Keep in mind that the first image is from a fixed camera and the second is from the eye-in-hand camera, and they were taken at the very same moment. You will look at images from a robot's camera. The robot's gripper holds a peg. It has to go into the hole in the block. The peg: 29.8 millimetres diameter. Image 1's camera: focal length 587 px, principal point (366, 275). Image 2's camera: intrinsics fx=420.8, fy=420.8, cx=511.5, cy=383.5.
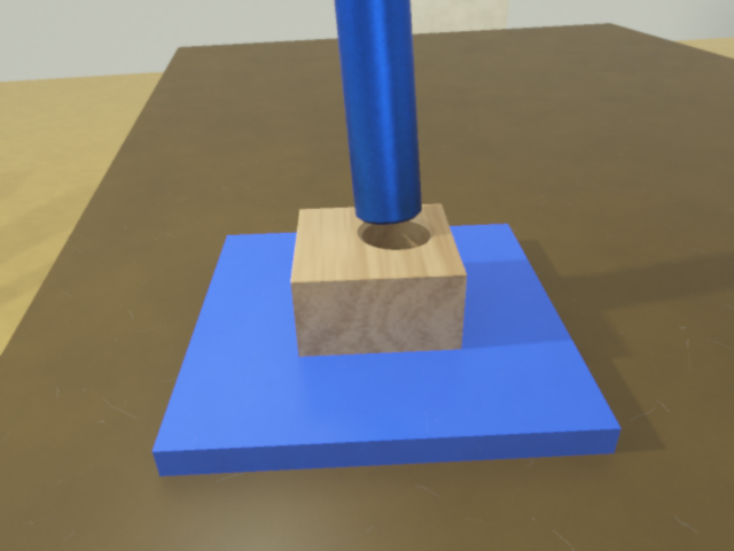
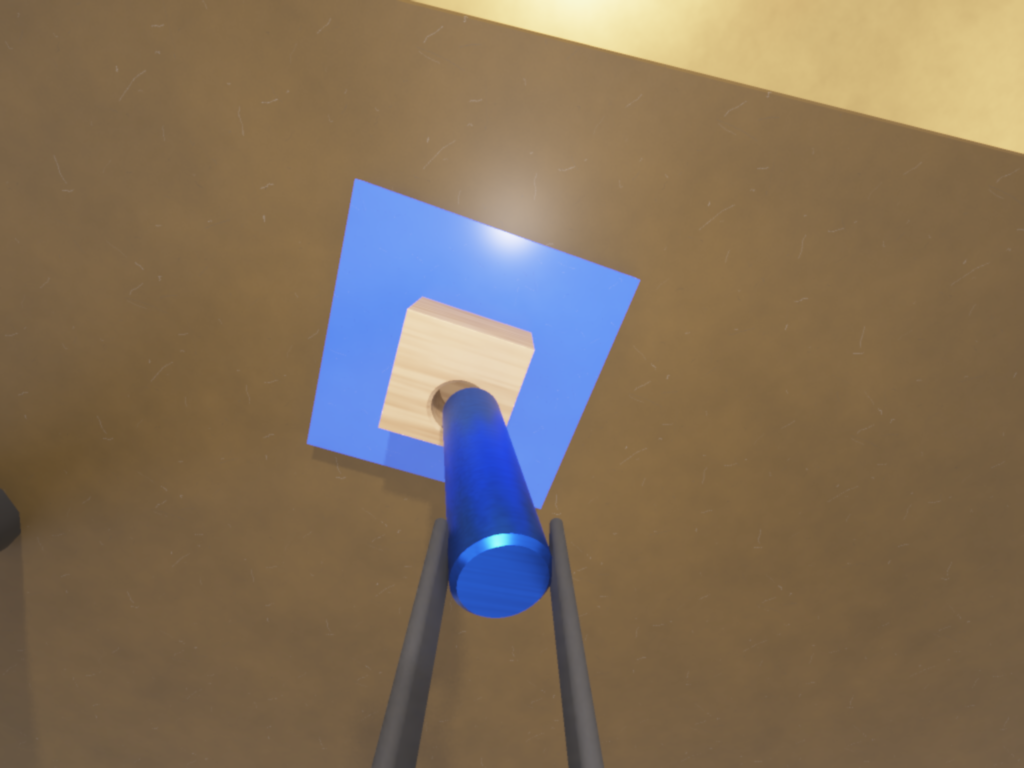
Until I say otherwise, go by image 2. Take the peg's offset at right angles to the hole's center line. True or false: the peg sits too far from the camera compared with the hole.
False

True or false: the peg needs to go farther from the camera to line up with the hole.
True

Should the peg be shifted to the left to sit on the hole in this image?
Yes

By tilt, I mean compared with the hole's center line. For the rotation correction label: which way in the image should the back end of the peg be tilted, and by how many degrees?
Left, 9°

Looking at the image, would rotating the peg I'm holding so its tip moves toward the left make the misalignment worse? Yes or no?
Yes

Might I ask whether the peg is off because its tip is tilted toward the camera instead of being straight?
No
